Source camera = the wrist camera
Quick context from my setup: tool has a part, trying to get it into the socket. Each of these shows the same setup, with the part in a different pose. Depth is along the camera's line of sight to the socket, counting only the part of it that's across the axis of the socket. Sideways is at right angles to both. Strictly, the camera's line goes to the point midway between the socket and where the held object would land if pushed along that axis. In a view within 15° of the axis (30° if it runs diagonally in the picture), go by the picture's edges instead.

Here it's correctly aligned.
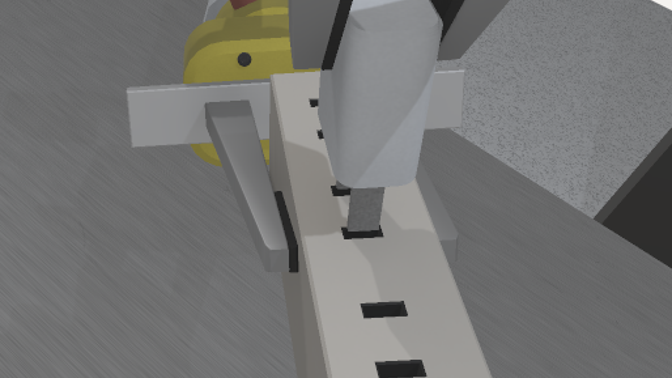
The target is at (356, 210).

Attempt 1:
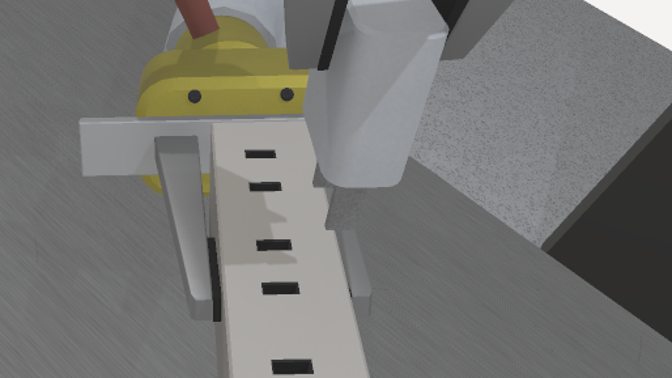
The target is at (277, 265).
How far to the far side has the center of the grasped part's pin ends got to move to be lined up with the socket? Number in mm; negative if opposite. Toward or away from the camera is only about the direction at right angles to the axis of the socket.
-3.9

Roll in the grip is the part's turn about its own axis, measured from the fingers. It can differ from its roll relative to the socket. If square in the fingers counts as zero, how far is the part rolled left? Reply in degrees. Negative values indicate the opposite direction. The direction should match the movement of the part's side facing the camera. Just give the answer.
-3

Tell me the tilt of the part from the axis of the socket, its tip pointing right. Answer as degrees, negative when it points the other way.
-3

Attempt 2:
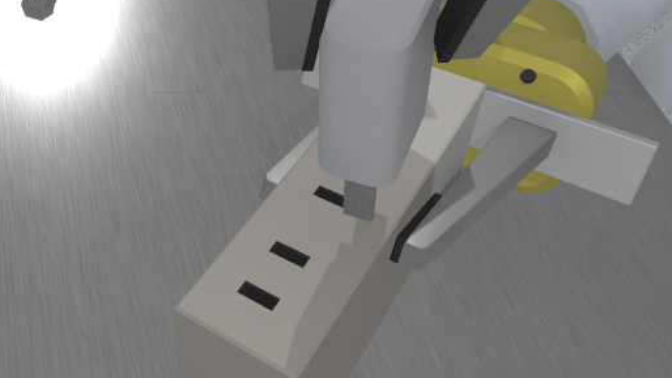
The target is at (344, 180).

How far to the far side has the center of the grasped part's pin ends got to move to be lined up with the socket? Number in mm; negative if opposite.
8.6

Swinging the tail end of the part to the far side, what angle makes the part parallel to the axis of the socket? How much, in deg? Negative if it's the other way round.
4

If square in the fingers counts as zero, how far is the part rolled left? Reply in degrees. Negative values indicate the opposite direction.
30

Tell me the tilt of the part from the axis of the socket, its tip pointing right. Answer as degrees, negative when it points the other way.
4

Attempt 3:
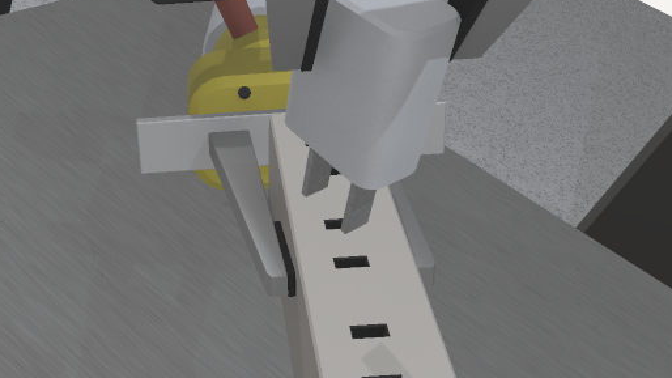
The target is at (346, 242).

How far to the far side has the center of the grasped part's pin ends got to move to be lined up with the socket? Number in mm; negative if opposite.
13.1

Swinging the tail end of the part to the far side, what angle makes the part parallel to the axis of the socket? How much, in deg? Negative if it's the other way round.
-2

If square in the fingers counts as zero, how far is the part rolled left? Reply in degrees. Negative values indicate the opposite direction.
-31

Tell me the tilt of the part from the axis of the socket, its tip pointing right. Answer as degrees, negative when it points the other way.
-5

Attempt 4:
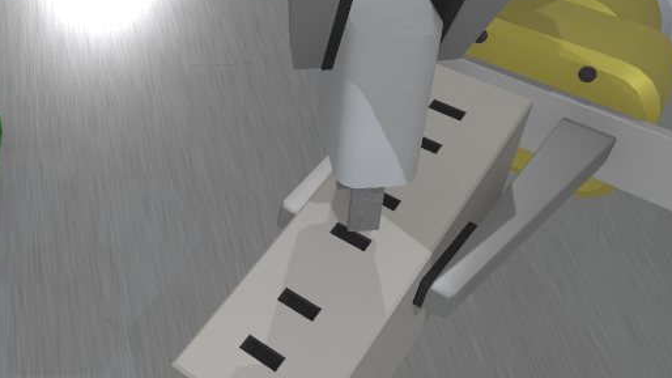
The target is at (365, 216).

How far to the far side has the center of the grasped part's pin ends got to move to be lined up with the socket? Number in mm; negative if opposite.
-1.1

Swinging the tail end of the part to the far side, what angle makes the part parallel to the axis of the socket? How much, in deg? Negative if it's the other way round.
-7

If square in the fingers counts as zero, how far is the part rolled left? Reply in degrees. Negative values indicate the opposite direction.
0

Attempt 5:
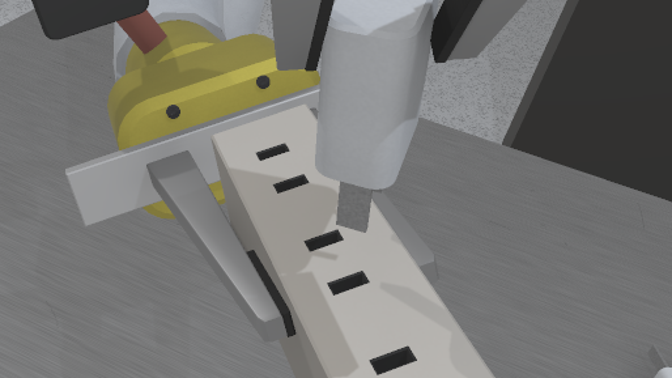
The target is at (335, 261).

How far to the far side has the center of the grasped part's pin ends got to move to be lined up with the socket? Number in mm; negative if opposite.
-6.6

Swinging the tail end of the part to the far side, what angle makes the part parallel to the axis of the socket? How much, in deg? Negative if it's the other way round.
-2

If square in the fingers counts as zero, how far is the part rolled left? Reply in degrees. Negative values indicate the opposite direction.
27

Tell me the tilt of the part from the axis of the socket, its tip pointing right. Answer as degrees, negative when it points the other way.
-7

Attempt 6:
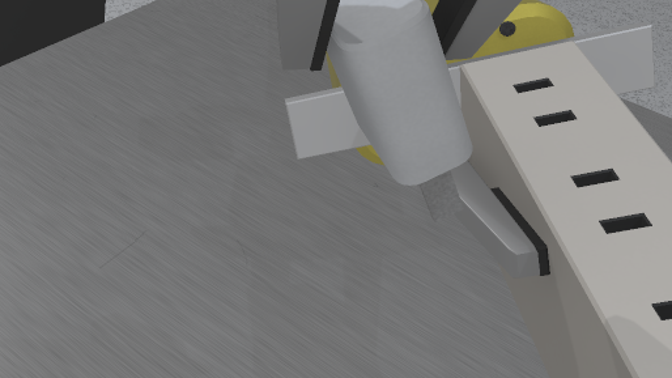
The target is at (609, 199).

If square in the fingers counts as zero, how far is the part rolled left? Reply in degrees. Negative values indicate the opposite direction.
-10

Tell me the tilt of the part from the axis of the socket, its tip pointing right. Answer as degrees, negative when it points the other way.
11

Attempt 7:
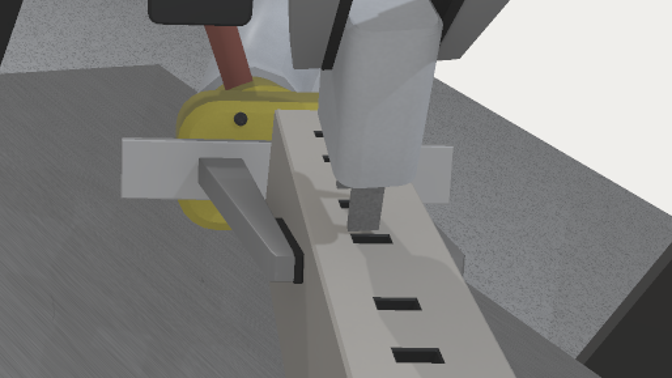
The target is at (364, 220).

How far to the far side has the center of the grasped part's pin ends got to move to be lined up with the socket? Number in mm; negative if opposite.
-1.3

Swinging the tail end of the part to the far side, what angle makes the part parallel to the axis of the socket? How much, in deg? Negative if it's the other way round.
12

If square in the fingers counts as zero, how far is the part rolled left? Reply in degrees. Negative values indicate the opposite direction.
0

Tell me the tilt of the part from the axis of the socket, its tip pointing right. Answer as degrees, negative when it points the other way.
2
